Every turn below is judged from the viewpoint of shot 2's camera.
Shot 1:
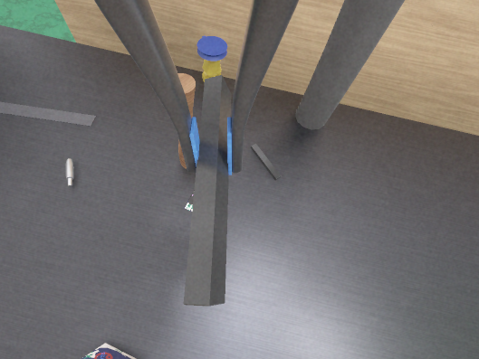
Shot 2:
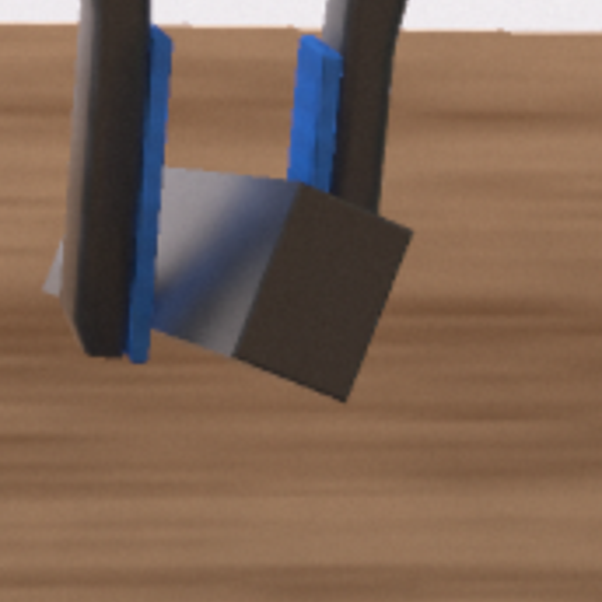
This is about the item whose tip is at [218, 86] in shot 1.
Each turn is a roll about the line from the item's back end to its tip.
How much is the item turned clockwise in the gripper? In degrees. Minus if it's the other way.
18.6
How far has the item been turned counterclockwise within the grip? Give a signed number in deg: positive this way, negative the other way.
-18.6
